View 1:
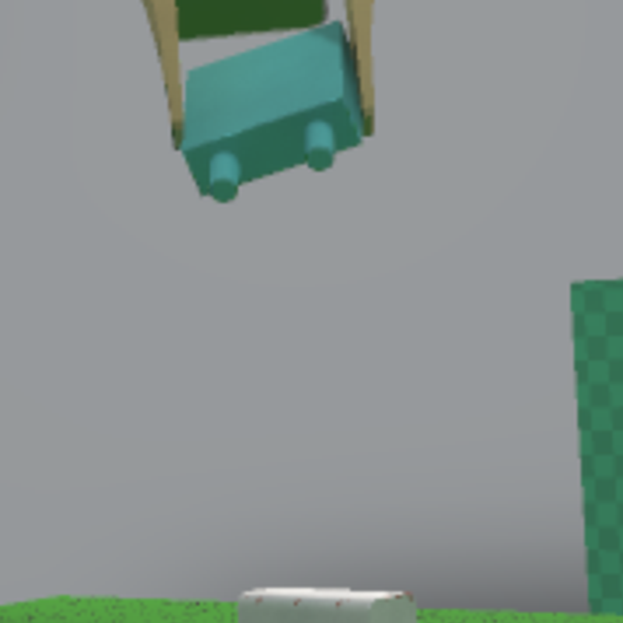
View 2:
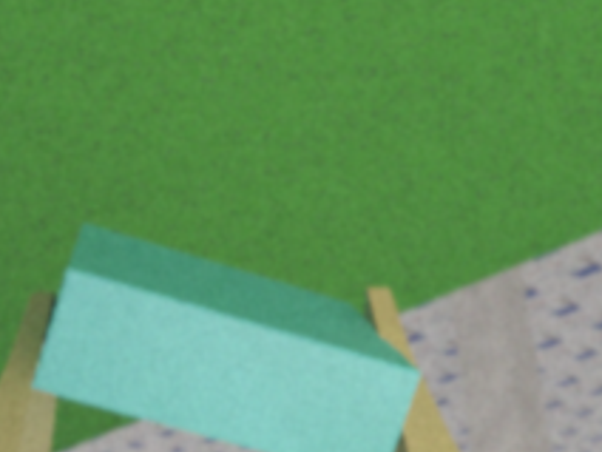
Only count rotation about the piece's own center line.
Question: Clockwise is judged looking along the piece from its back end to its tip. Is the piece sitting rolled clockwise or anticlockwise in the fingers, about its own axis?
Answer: clockwise
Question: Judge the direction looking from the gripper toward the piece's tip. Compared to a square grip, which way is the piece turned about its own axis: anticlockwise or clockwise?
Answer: clockwise
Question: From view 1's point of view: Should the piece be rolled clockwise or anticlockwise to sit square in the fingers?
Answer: clockwise
